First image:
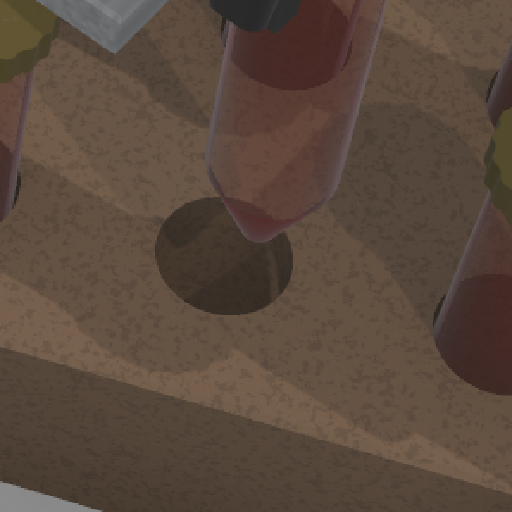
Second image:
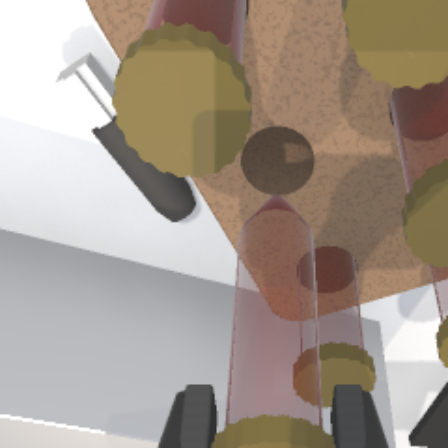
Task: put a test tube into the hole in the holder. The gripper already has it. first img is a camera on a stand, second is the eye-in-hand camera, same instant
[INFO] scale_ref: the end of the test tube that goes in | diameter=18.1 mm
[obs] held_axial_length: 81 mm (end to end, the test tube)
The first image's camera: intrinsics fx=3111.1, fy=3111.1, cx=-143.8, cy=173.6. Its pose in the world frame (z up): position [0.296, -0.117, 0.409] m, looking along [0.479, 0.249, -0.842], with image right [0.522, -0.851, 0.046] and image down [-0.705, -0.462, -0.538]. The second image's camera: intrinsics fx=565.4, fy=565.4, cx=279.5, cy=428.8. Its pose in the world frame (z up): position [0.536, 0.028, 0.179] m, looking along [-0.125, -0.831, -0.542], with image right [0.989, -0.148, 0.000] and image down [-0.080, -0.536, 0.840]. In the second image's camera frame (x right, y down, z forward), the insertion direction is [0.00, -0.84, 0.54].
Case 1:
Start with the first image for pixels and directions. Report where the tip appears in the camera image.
(257, 228)

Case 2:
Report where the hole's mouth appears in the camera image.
(224, 255)

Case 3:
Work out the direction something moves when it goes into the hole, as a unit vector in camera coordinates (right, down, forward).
[-0.05, 0.54, 0.84]

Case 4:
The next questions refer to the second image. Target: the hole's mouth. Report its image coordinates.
(277, 162)

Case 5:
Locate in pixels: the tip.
(276, 202)

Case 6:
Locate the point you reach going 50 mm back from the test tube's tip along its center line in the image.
(275, 345)

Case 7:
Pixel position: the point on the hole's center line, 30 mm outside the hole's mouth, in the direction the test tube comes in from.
(277, 237)

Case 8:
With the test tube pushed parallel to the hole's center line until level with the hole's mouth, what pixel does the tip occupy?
(276, 176)

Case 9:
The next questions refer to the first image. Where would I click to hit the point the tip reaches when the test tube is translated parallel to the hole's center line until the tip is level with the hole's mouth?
(245, 272)

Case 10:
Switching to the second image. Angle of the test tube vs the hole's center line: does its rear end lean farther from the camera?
No

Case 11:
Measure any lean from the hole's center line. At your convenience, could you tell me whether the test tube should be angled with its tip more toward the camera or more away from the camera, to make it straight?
Toward

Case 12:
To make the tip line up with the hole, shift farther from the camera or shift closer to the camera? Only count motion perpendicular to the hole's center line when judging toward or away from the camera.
Closer

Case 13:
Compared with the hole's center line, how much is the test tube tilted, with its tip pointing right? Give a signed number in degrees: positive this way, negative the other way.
0
